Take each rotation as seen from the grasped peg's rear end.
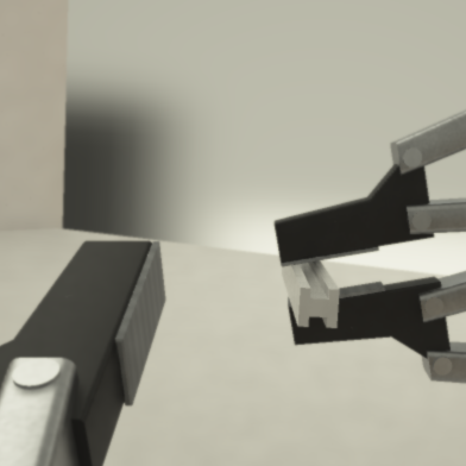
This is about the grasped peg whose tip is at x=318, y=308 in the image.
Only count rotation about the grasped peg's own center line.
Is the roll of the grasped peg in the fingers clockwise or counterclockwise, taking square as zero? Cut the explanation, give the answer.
Counterclockwise
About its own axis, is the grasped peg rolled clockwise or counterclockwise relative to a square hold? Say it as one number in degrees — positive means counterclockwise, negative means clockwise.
13
